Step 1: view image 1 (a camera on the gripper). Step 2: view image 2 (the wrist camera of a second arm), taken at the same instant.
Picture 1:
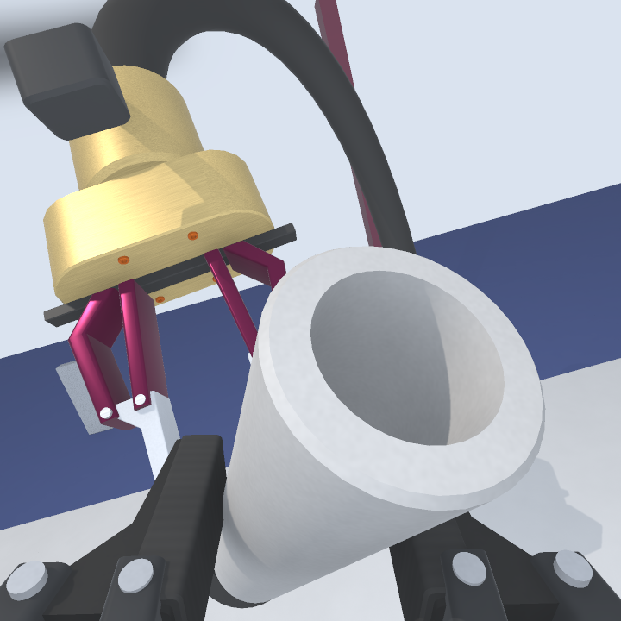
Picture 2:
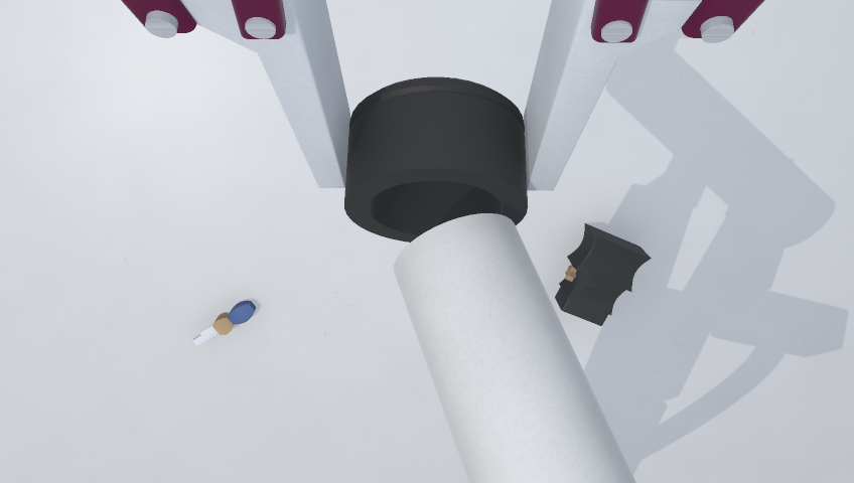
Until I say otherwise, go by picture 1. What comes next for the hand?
Swing the grasped object's back end 16 degrees left and 14 degrees down in the image, pivoting on its tip. Shift the grasped object 6.3 mm left and 2.7 mm up in the image. Then slide it straight in.
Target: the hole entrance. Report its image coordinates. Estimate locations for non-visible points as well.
[245, 536]
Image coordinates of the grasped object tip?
[258, 547]
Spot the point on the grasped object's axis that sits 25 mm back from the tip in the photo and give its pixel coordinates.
[268, 534]
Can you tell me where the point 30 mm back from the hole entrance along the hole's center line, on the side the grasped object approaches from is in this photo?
[226, 545]
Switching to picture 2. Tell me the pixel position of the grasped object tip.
[455, 251]
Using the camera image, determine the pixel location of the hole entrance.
[435, 210]
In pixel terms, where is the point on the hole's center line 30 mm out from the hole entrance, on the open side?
[434, 333]
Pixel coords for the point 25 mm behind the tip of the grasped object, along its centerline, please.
[493, 344]
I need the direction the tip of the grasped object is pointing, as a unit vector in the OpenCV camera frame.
[-0.32, -0.83, 0.46]
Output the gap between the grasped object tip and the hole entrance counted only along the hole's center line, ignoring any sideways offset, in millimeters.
8.5 mm
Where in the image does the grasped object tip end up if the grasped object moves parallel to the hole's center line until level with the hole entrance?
[455, 219]
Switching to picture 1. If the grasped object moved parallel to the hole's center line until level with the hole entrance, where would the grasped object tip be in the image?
[262, 544]
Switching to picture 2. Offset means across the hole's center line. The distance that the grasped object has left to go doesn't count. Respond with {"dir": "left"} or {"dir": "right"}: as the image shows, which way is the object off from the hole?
{"dir": "right"}
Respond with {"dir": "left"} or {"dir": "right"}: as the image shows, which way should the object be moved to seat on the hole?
{"dir": "left"}
